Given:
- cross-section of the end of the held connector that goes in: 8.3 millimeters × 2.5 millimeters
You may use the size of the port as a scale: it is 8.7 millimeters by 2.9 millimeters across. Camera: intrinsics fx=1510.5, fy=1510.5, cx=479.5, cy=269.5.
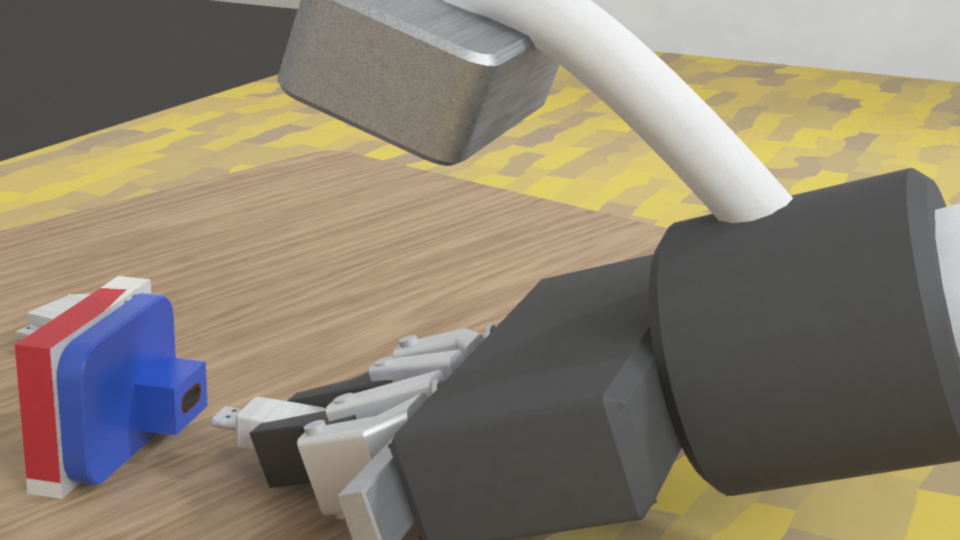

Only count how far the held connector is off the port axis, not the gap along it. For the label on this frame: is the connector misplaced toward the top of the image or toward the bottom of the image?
Bottom
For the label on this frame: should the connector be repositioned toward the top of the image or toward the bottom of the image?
Top
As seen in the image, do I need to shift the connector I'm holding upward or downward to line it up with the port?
upward
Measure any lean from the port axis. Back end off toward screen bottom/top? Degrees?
Toward screen bottom, 2°
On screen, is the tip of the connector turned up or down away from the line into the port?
up
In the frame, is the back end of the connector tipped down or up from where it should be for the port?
down
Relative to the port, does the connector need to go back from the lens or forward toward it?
Back from the lens, 2.6 mm.
